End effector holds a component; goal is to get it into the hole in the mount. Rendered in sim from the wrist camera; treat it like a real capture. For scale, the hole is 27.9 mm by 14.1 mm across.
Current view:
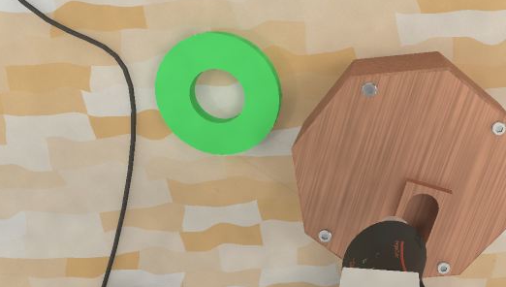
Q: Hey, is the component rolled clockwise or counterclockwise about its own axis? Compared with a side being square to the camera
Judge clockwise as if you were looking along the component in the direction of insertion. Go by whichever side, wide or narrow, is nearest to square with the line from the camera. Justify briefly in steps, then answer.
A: Across its leading end, its midline runs from [371, 234] to [398, 246]
Square to the camera, that would run from [370, 240] to [400, 241]
So it's rolled about 24° clockwise
Final answer: Clockwise
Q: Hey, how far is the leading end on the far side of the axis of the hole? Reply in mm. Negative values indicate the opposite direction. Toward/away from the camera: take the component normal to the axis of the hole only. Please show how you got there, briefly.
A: Leading end at [385, 240], hole at [417, 222]
Gap along the axis ≈ 20.0 mm
Pushed straight in, it lands at [384, 218]
Its miss has a component of 6.6 px closer to the camera
Scale that way ≈ 2.09 px/mm
Offset = 6.6 / 2.09 = 3.2 mm
Final answer: -3.2
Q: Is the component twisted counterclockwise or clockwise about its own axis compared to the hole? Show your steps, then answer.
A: Across its leading end, its midline runs from [371, 234] to [398, 246]
Matched to the hole, that would run from [371, 236] to [399, 245]
So it's rolled about 10° clockwise
Final answer: Clockwise
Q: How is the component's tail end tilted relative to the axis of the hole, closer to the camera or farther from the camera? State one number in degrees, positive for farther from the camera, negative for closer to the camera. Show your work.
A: If it were straight, the component would be seen about 28° from end-on
It's seen about 31° from end-on
Its tail end leans 31 - 28 = 3° farther from the camera, so its leading end points closer to the camera
Final answer: +3
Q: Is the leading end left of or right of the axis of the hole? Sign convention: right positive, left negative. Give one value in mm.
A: -13.8
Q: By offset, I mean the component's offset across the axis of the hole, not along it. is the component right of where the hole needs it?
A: no
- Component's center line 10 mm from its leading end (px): [384, 254]
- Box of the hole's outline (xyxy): [396, 193, 438, 250]
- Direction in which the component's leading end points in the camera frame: [0.05, -0.39, 0.92]
